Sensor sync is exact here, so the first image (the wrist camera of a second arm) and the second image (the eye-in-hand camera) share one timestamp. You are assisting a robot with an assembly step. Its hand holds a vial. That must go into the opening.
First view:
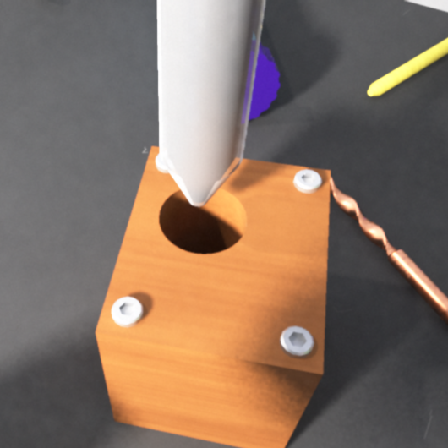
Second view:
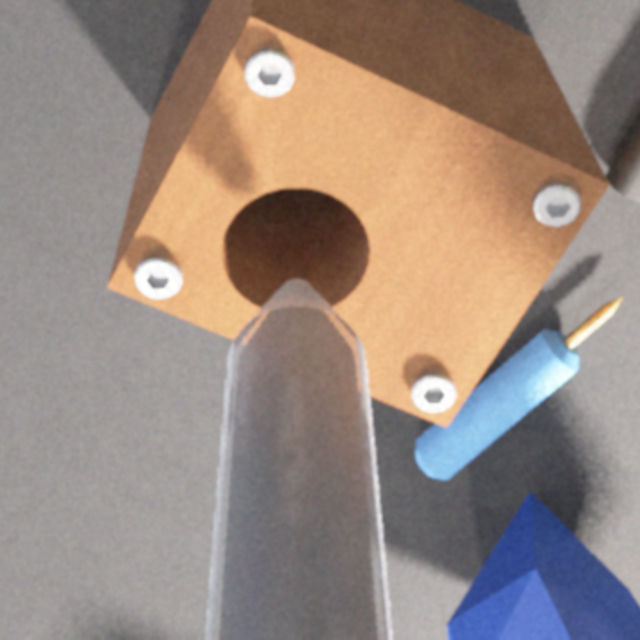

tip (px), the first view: (198, 199)
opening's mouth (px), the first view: (202, 218)
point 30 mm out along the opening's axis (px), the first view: (210, 121)
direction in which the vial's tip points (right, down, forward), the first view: [0.02, 0.61, 0.79]
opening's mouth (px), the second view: (295, 253)
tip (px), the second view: (296, 292)
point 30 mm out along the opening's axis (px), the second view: (296, 396)
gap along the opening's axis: 7.4 mm
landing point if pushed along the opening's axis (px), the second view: (296, 261)
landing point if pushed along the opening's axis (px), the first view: (197, 219)
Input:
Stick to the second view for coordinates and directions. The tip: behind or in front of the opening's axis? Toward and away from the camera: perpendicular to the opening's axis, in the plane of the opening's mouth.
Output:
behind
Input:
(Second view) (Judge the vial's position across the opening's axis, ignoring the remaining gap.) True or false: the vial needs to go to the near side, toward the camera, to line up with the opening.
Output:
True
